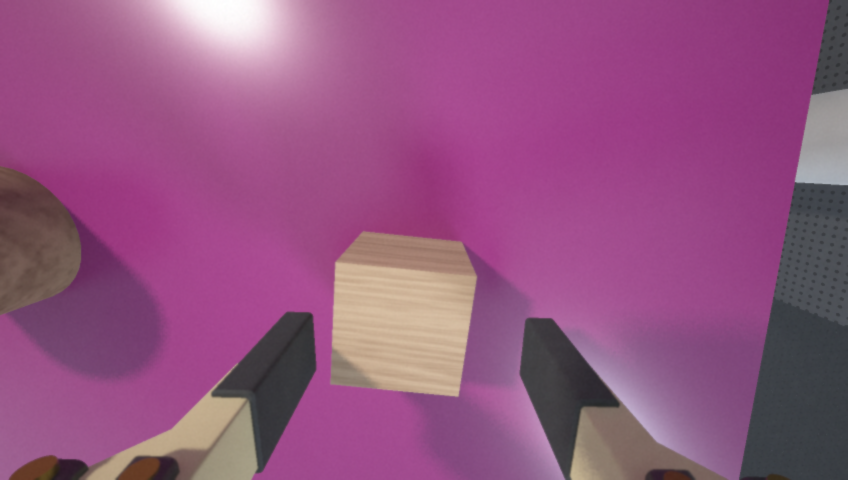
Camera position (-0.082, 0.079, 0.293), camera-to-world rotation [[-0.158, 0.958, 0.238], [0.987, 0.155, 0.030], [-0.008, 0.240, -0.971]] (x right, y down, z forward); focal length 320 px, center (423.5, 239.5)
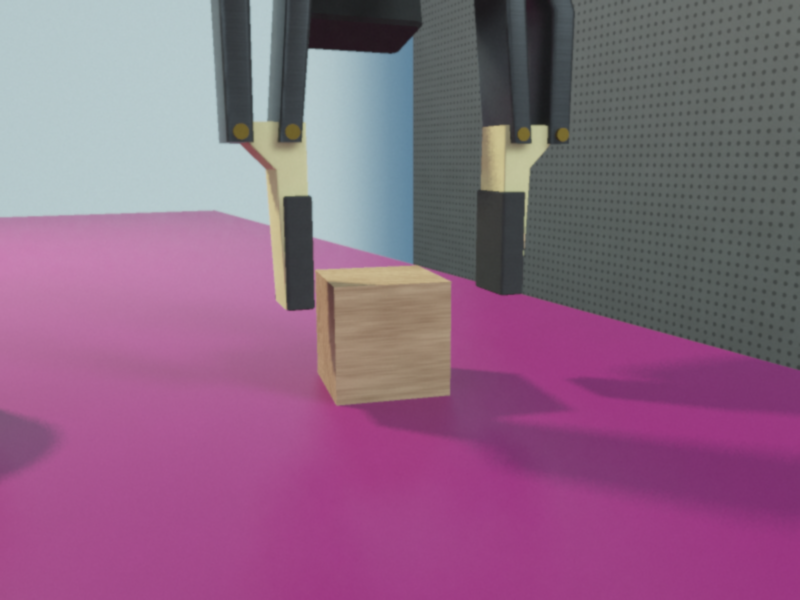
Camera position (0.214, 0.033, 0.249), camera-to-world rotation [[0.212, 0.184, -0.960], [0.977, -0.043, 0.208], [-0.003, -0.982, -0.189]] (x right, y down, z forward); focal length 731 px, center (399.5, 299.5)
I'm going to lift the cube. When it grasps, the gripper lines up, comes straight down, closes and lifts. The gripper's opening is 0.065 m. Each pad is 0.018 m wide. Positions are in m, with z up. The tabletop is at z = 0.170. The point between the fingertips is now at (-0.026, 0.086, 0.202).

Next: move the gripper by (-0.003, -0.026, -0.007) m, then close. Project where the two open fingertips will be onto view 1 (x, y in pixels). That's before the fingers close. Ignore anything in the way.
(244, 311) and (439, 316)

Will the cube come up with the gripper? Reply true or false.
false

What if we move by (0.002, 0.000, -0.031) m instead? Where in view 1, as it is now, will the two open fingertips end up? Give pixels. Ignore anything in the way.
(340, 305) and (498, 309)

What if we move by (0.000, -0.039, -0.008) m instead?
(207, 311) and (400, 316)
